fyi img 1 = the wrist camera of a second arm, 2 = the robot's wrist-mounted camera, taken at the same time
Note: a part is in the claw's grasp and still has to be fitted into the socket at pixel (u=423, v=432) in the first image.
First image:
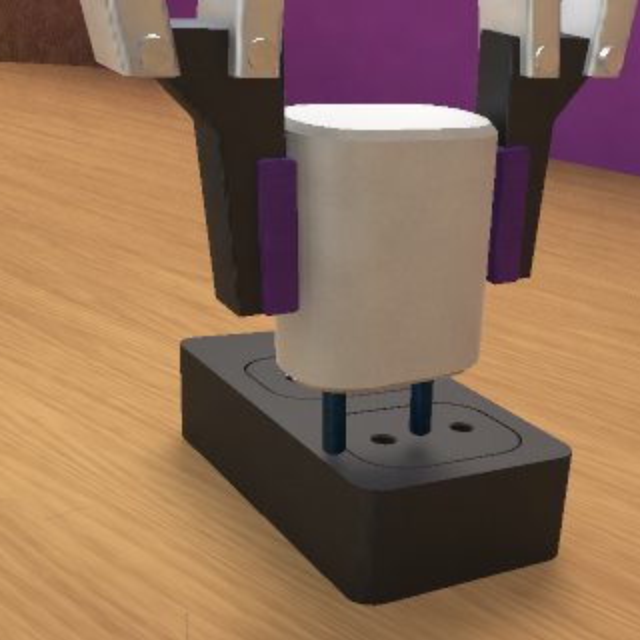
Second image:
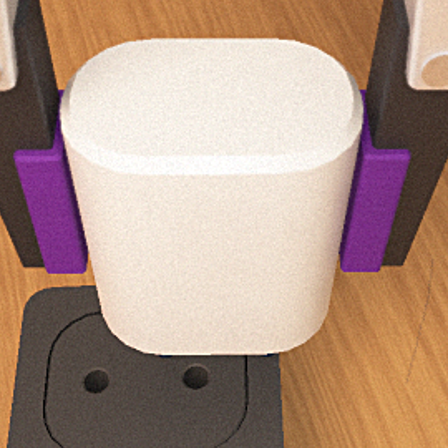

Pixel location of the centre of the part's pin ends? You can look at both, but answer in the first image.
(378, 441)

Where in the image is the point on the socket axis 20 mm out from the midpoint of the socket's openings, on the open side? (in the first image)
(430, 339)

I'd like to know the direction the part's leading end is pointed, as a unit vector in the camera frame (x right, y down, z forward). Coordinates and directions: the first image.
[-0.10, 0.87, 0.48]

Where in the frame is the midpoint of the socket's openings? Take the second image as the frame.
(145, 378)

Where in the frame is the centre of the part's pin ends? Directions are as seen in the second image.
(216, 348)

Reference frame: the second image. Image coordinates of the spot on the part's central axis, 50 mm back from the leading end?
(212, 156)

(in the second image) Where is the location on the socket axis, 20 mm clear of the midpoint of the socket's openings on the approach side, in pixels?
(128, 325)

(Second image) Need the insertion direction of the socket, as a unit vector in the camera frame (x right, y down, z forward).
[0.06, 0.48, 0.87]

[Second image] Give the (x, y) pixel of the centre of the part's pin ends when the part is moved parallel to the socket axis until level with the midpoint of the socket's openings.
(216, 353)

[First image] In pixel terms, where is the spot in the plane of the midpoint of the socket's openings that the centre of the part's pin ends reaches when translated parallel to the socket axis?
(377, 450)

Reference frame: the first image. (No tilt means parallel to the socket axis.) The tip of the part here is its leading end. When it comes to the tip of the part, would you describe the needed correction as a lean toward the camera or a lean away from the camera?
Toward

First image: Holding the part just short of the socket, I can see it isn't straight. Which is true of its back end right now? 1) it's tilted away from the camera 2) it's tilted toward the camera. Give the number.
2

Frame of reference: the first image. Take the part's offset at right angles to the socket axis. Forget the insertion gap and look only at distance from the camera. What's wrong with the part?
Too close to the camera.

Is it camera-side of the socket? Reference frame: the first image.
Yes.

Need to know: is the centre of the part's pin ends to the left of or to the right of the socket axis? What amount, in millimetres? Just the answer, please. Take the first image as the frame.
Left, 9.0 mm

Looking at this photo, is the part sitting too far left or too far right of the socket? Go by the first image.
It's sitting too far left.

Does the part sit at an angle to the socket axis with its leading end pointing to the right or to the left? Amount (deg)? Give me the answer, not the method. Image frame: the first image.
Right, 1°

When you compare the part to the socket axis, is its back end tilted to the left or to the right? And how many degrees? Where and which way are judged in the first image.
Left, 1°

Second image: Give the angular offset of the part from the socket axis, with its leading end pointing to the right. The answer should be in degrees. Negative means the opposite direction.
-4
